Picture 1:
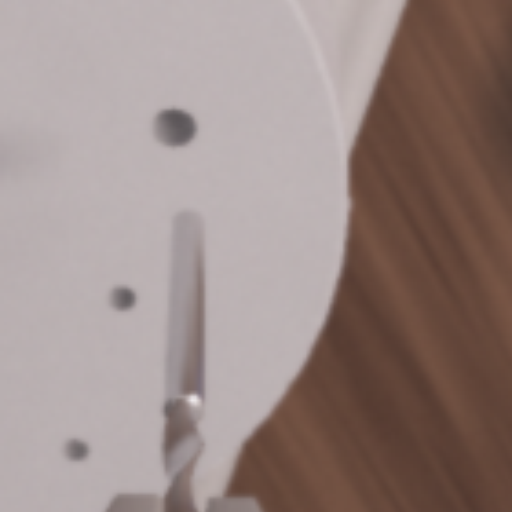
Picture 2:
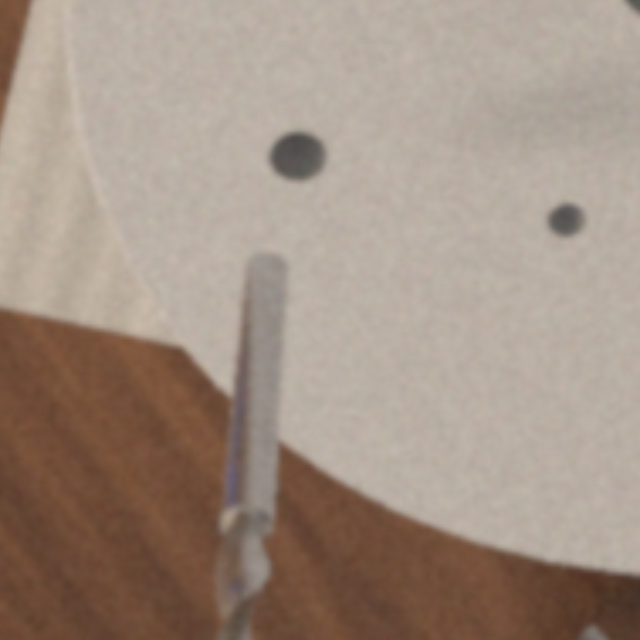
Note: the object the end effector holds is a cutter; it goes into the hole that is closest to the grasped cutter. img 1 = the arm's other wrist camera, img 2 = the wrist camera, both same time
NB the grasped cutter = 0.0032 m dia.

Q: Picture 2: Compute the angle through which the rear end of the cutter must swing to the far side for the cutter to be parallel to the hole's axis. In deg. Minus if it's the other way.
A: -2
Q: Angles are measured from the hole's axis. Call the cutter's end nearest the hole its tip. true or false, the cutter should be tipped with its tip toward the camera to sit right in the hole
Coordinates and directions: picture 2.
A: false
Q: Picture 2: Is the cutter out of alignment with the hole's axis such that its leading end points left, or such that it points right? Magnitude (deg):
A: 1° right
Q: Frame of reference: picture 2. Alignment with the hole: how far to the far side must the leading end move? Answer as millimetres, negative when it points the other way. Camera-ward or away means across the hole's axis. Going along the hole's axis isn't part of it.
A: 0
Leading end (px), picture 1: (188, 222)
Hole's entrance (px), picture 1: (173, 128)
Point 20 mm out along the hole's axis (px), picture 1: (162, 254)
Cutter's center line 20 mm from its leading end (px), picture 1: (185, 368)
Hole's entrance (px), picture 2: (298, 156)
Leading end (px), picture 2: (266, 266)
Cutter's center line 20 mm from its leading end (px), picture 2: (251, 467)
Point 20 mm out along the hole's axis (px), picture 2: (295, 313)
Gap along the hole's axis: 15 mm
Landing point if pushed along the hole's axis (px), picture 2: (271, 153)
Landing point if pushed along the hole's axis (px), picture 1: (194, 130)
